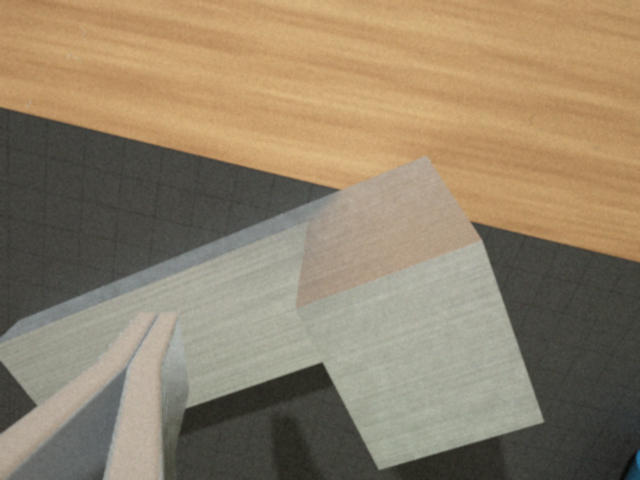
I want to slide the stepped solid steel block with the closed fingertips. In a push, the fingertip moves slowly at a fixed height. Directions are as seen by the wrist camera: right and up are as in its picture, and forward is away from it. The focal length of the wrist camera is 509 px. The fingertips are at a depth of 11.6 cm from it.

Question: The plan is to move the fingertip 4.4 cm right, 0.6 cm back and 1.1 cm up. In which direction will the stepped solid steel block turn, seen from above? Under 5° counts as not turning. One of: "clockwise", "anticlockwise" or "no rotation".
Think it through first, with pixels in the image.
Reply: The push goes from (163, 354) to (360, 309).
In the image, it goes mostly right.
The center of mass is at (296, 311). Projected to the push's height, it's at (284, 398).
The push's line passes above the center of mass.
Pushing right, above the center of mass, turns it clockwise.
Answer: clockwise

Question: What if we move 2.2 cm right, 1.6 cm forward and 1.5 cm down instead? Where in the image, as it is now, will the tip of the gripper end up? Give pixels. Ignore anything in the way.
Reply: (269, 397)

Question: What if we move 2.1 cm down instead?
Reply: (163, 445)

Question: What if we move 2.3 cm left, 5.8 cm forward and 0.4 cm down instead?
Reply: (148, 328)

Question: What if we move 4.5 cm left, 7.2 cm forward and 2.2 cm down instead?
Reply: (101, 371)
